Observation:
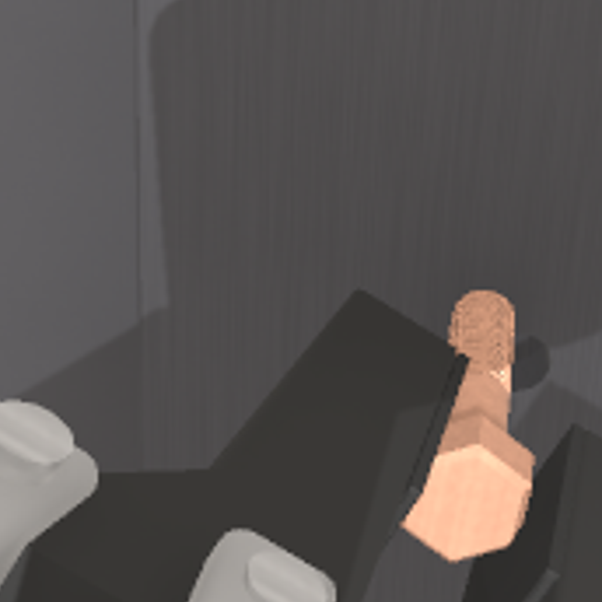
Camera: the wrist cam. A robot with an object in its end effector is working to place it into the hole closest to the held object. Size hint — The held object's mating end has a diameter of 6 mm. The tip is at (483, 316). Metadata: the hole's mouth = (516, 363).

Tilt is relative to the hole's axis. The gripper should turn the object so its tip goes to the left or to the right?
So the tip goes to the left.
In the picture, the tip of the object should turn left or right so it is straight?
left
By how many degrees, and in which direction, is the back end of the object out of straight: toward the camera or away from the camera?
7°, toward the camera
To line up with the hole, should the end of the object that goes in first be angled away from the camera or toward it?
toward
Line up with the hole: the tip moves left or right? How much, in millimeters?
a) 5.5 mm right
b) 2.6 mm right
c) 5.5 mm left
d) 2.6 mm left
b
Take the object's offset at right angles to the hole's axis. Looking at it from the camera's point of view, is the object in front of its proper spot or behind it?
front
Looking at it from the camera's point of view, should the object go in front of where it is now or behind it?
behind
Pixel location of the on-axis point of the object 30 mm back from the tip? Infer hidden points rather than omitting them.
(465, 494)
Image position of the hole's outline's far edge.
(520, 390)
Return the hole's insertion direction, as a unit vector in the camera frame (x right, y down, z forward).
[-0.16, -0.43, 0.89]
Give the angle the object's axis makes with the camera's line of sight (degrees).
27°
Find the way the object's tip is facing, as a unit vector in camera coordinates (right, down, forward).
[-0.05, -0.34, 0.94]
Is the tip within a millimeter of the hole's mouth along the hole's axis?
Yes
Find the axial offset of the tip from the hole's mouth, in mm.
0.6 mm
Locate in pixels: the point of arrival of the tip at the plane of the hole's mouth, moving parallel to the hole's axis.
(483, 313)
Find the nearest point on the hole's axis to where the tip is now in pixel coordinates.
(517, 366)
